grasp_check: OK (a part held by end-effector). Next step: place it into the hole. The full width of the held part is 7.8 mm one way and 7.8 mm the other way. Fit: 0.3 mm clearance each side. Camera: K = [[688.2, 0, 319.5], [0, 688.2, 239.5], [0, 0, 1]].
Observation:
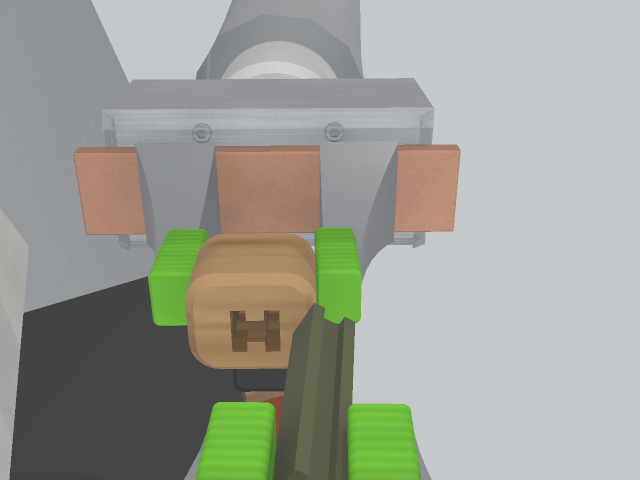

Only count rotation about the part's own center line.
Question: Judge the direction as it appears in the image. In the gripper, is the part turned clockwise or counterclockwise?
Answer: clockwise

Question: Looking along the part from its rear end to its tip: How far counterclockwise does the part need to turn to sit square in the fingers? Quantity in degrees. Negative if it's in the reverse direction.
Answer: 28
